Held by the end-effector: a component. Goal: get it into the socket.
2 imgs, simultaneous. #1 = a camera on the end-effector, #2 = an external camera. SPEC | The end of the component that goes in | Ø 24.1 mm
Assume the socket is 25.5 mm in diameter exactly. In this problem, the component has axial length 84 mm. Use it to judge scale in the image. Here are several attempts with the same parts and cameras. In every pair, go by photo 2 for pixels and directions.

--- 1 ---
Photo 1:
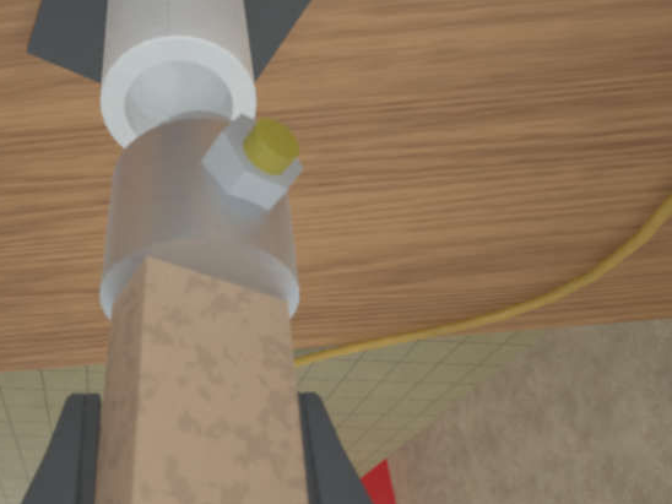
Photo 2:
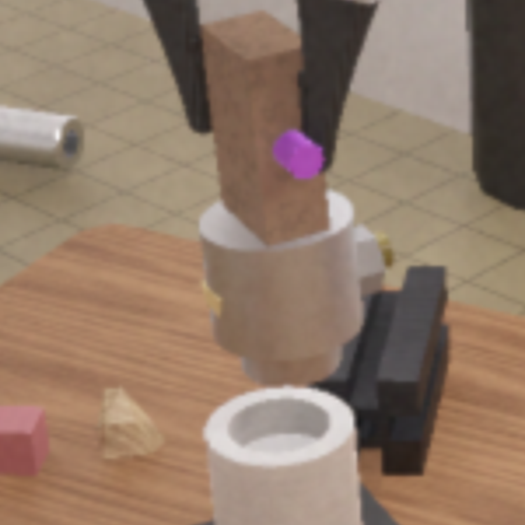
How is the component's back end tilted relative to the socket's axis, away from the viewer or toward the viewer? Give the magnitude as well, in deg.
2° away
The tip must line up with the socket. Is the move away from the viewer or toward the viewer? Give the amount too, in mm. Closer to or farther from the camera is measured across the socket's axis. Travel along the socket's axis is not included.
1.3 mm away
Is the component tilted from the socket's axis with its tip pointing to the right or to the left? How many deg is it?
1° right
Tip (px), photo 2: (292, 364)

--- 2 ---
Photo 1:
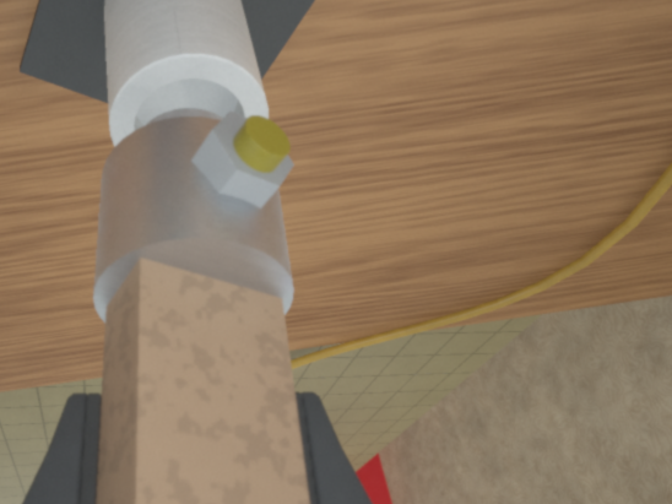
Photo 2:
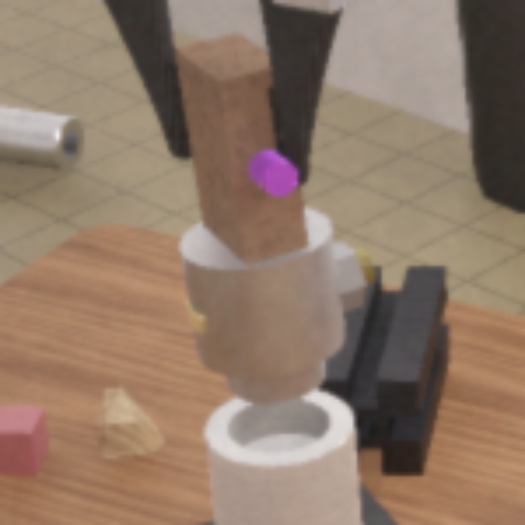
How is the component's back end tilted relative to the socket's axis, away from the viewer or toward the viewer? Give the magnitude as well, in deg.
3° away
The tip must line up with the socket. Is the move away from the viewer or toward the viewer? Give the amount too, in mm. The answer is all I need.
2.7 mm toward
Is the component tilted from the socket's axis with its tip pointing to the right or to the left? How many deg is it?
3° right
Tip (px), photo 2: (277, 381)

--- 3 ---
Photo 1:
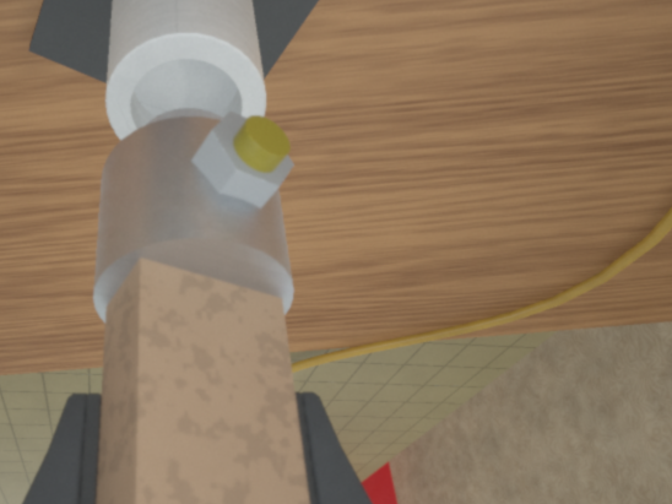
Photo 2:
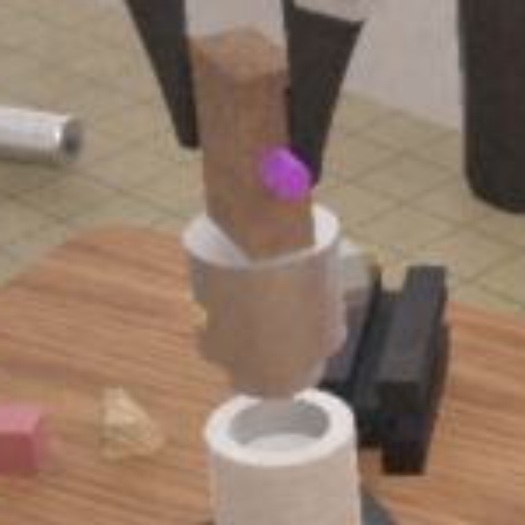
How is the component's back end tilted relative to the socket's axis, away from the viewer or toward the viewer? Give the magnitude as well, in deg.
0°
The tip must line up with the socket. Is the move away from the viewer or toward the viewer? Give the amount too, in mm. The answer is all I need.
0.0 mm
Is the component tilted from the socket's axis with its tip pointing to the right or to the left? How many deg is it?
0°
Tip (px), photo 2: (274, 375)

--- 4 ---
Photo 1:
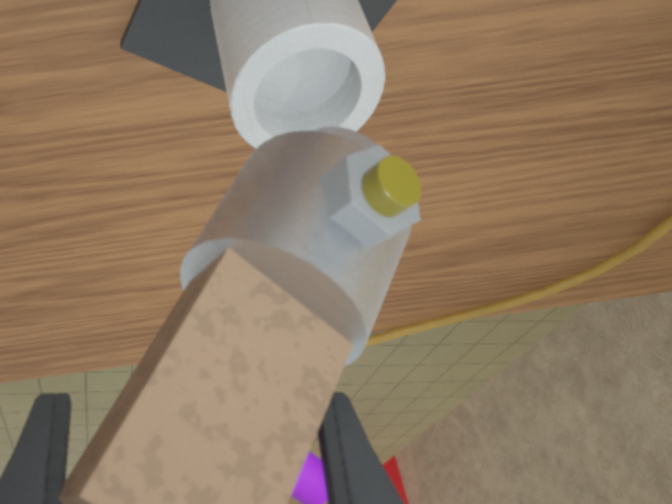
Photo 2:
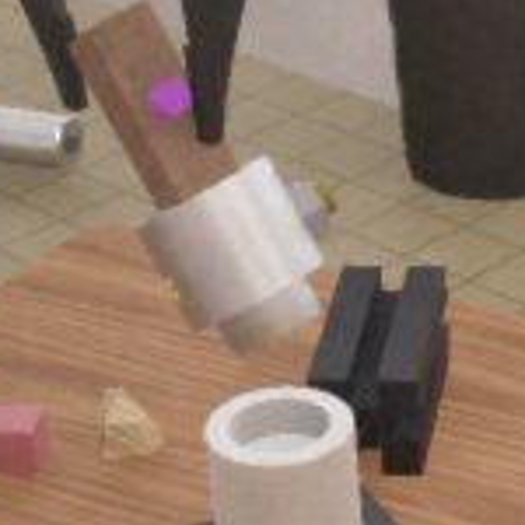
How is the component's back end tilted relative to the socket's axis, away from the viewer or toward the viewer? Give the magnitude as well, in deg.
23° away
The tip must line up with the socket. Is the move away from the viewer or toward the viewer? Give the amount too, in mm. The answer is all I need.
0.7 mm away
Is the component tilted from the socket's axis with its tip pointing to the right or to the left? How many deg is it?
24° right
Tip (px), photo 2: (278, 334)
